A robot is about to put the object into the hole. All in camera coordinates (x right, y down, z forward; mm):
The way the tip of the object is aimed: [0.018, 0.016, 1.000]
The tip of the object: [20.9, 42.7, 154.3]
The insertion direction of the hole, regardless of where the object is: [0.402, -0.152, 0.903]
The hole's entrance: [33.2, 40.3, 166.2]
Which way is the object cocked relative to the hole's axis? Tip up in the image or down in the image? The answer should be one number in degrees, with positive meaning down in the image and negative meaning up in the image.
10
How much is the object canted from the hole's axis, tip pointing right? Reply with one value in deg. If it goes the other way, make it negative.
-22
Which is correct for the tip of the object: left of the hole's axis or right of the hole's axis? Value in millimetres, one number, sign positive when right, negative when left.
-6.4
